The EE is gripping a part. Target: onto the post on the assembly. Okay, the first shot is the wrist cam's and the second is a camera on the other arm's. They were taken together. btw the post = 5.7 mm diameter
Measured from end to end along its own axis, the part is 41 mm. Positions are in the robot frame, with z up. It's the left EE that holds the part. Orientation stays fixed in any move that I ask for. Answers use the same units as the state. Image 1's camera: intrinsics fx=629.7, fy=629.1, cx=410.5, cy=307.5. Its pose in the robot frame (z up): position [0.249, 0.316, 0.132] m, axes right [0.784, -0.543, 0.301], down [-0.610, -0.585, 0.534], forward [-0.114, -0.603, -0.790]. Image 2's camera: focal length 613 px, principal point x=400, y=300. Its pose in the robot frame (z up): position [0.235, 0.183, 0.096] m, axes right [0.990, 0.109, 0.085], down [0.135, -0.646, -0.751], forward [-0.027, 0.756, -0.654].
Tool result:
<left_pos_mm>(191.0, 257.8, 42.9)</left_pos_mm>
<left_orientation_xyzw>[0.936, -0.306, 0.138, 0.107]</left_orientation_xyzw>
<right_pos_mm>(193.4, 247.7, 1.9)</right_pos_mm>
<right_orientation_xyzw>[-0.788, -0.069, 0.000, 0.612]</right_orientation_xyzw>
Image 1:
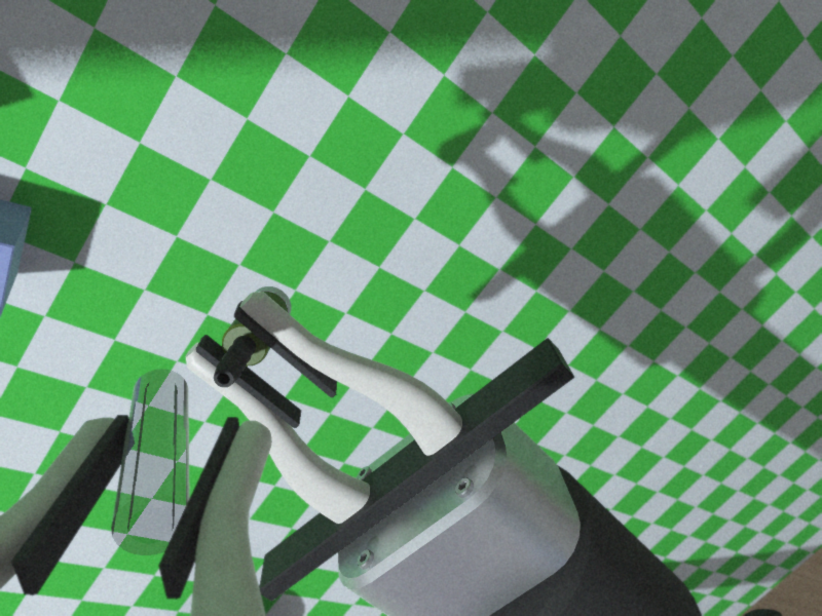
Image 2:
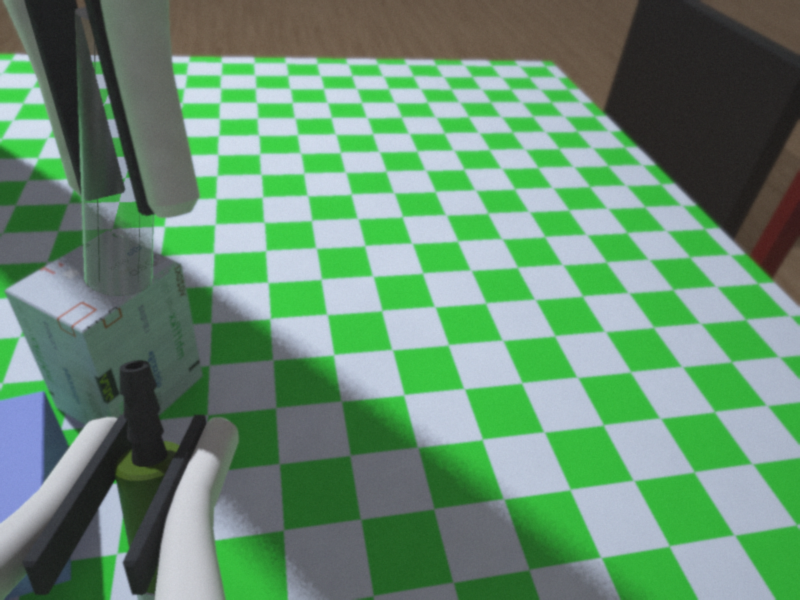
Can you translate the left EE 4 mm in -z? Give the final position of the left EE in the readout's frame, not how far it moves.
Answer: (191.0, 257.8, 38.9)

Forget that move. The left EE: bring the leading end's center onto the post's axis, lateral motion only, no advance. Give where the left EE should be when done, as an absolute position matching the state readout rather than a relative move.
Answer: (195.6, 250.7, 46.3)
